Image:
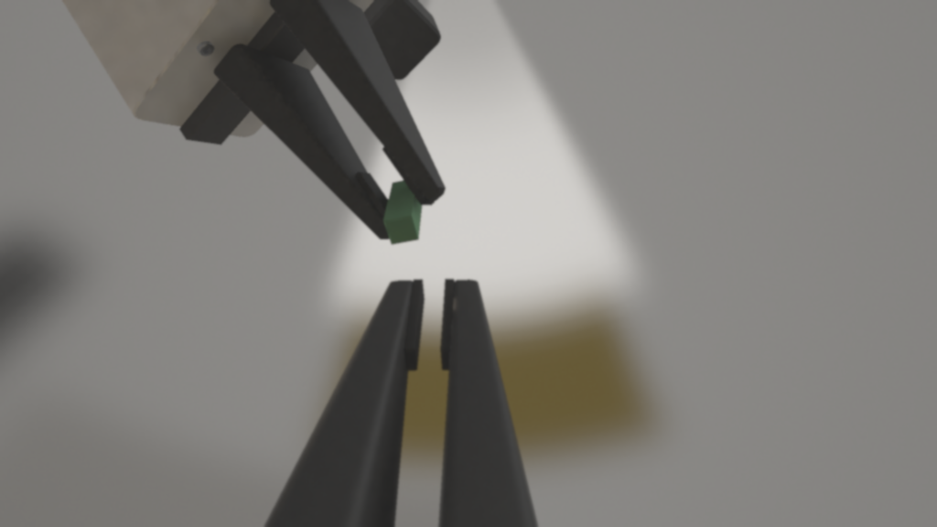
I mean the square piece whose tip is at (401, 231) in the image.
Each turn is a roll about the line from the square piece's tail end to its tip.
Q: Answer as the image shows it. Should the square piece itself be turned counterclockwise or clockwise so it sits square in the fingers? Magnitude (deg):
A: Counterclockwise, 32°
